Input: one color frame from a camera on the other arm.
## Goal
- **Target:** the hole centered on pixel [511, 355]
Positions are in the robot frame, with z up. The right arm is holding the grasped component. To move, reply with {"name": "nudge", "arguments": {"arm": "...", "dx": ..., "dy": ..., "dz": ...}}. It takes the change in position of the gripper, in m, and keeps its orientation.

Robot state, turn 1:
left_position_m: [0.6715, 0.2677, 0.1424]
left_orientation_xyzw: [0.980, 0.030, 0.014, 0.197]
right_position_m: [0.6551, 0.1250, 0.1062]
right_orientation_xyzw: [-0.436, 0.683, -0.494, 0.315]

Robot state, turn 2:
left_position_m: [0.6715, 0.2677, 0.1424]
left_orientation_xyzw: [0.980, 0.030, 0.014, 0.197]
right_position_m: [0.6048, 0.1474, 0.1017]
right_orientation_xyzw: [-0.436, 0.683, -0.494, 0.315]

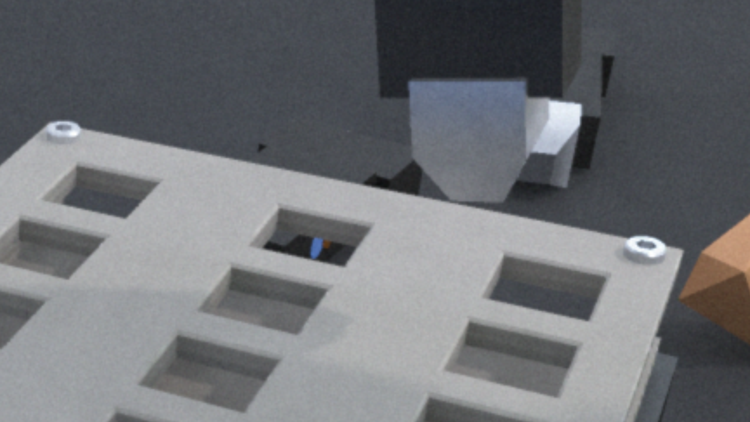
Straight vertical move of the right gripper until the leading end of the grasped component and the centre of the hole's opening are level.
{"name": "nudge", "arguments": {"arm": "right", "dx": 0.0000, "dy": 0.0000, "dz": -0.0206}}
